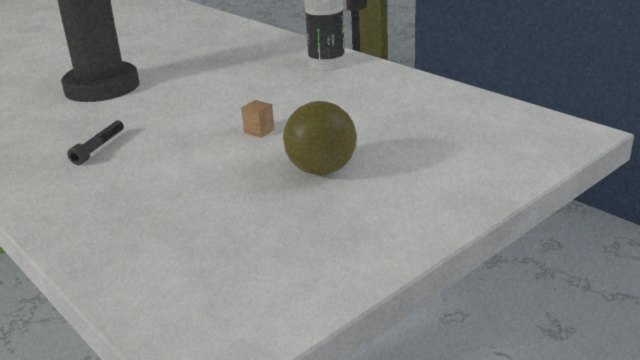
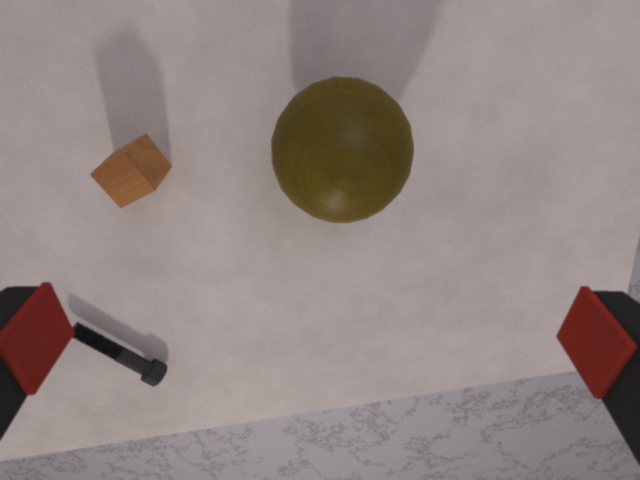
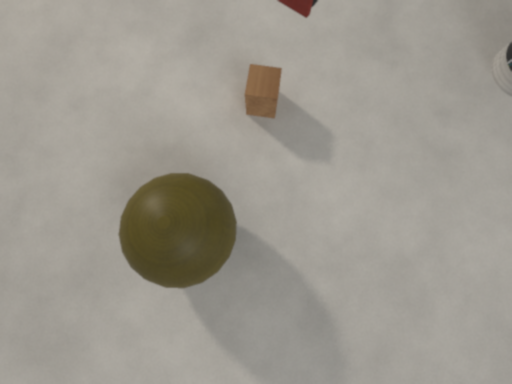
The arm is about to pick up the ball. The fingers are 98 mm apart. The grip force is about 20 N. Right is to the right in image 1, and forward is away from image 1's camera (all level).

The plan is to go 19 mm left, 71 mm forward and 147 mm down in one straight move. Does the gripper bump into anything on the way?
Yes.
